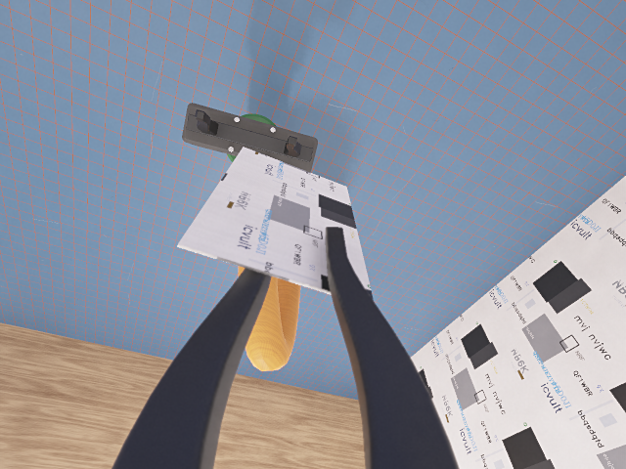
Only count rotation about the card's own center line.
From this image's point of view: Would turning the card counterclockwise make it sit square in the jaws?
yes

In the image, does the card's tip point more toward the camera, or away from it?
away
